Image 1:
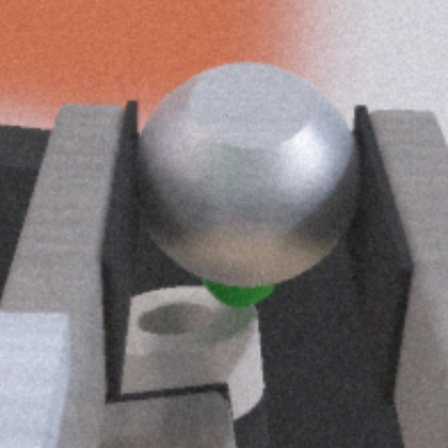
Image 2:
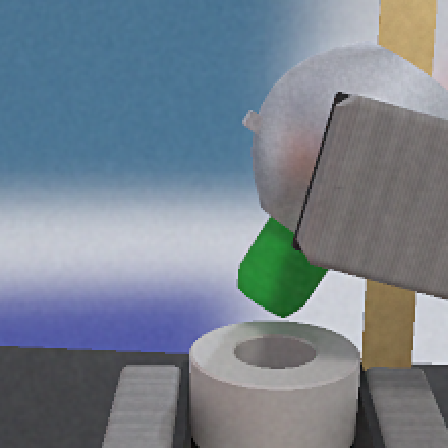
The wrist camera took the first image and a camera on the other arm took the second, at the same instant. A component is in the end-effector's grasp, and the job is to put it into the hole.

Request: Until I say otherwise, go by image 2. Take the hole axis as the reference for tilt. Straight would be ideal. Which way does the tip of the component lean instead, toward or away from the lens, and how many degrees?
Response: Toward the lens, 9°
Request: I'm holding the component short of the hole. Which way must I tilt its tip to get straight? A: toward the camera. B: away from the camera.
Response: B
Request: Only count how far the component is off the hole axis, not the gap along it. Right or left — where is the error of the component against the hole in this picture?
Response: Left
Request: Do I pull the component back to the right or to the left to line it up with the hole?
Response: right
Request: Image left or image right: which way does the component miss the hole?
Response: Image left
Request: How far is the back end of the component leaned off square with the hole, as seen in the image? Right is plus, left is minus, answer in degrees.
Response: 31°
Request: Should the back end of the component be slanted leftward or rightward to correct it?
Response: It should be slanted leftward.
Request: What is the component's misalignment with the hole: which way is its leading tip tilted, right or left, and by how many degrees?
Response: Left, 31 degrees
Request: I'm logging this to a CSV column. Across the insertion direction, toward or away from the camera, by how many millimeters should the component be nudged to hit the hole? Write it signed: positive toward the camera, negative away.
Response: 10.2
